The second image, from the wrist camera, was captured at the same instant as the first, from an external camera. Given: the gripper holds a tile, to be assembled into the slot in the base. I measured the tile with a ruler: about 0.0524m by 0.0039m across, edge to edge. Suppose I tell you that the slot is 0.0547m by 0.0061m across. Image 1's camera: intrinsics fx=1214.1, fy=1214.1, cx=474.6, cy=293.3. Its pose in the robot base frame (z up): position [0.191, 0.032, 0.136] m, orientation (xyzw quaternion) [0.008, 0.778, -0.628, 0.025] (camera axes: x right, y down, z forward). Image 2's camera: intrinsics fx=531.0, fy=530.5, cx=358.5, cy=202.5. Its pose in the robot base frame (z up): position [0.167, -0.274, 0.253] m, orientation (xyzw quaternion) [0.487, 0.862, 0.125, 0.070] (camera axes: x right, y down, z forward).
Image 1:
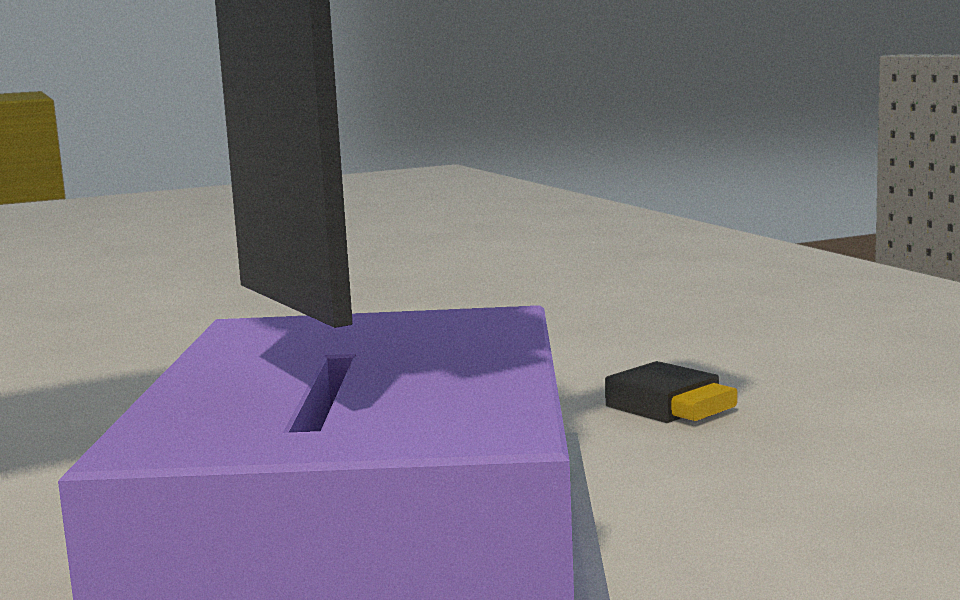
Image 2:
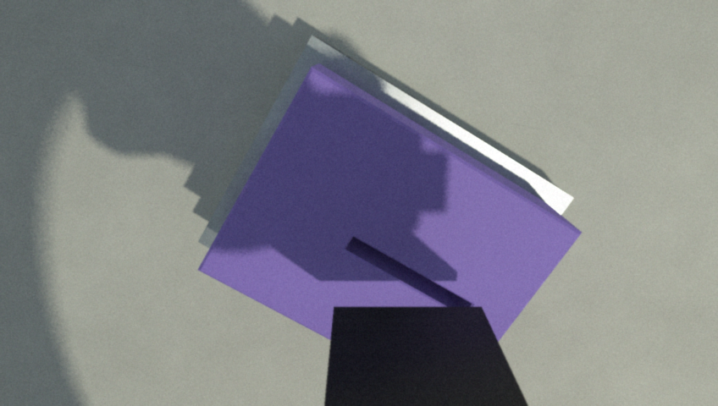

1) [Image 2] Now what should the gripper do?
Turn the tile 31° clockwise, as seen from its rear end. Move the tile 0.33 cm right and 0.39 cm to the near side. Then guide it straight in.

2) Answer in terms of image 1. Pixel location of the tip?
(292, 303)

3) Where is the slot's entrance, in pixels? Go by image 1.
(323, 389)

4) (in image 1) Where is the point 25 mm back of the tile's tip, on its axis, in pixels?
(282, 183)

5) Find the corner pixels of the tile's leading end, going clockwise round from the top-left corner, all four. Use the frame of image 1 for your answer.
(240, 285), (257, 283), (352, 325), (334, 328)

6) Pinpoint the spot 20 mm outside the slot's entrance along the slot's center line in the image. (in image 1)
(316, 296)

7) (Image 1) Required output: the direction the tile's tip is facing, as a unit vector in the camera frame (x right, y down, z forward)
[0.05, 0.98, 0.21]

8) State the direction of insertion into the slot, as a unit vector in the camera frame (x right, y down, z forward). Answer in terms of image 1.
[0.05, 0.98, 0.21]

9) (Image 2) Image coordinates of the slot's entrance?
(409, 277)

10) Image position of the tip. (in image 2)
(407, 311)

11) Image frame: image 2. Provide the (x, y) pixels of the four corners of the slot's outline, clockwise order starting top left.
(353, 236), (472, 304), (463, 316), (345, 249)

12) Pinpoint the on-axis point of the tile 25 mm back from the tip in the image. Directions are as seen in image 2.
(414, 349)

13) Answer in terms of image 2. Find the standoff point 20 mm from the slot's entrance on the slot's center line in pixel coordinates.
(415, 301)

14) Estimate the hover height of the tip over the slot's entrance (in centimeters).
1.87

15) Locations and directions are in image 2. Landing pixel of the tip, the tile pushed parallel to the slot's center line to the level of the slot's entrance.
(403, 288)

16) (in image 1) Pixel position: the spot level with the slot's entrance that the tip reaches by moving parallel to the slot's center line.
(299, 390)

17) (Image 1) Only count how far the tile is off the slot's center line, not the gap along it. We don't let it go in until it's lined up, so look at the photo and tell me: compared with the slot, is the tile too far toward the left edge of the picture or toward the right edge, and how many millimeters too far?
Toward the left edge, 5.1 mm
